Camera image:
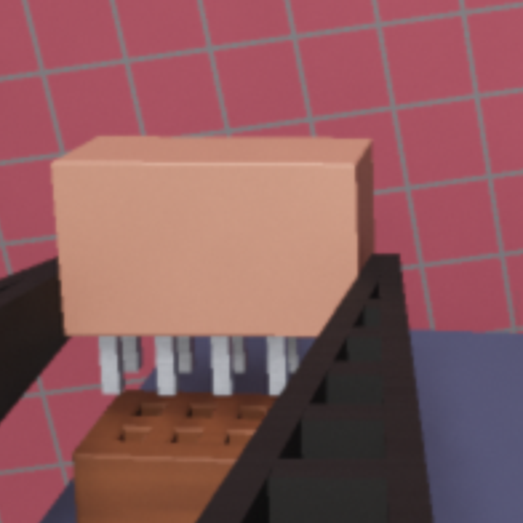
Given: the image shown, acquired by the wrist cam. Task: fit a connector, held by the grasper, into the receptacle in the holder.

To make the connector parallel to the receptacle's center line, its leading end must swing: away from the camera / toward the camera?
away
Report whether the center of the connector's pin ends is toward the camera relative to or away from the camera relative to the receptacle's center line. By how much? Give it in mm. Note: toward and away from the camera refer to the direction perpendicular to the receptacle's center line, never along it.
5.2 mm toward
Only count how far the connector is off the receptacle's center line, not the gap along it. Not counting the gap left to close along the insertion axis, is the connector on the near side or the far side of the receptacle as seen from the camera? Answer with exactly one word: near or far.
near
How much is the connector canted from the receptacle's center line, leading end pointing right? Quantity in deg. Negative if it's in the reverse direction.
+1
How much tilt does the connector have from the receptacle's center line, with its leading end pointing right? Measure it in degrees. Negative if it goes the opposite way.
+1
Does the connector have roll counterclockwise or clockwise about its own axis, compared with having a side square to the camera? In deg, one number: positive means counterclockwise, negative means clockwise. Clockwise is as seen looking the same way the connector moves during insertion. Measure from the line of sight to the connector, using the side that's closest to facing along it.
-15
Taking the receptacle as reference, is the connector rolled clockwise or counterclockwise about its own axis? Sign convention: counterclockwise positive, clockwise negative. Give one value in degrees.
0
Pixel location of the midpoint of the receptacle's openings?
(244, 424)
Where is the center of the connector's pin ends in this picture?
(231, 379)
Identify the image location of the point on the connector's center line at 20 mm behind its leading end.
(225, 251)
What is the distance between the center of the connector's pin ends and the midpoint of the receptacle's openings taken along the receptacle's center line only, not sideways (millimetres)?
10.1
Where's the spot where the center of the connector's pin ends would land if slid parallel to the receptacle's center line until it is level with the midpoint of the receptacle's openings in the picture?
(233, 441)
